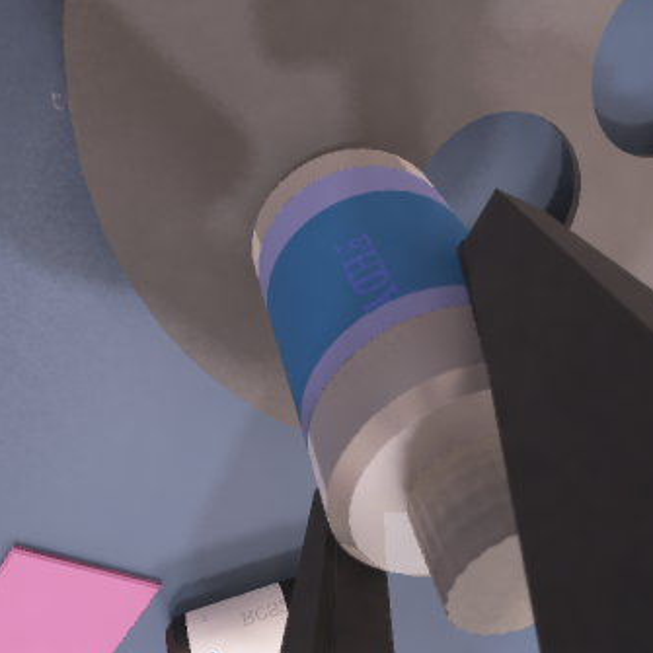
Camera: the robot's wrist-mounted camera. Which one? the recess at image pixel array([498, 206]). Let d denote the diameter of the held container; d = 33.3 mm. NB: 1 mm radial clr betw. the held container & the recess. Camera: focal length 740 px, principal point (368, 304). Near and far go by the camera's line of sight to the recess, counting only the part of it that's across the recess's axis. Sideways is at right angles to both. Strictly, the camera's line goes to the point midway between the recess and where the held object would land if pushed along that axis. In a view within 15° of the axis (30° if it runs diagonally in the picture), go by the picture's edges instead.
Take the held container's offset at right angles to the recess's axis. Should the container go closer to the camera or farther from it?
Farther

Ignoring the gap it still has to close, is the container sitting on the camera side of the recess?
Yes

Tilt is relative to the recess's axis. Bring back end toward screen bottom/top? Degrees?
Toward screen top, 7.8°
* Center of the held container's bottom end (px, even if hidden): (347, 235)
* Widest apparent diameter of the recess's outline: 193 px
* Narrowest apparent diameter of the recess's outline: 155 px
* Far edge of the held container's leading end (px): (402, 277)
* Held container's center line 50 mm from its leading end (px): (451, 437)
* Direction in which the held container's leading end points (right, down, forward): [-0.27, -0.55, 0.79]
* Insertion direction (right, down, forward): [-0.33, -0.43, 0.84]
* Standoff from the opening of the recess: 2.2 mm
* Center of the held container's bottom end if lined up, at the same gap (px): (504, 210)
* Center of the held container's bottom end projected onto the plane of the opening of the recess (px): (343, 230)
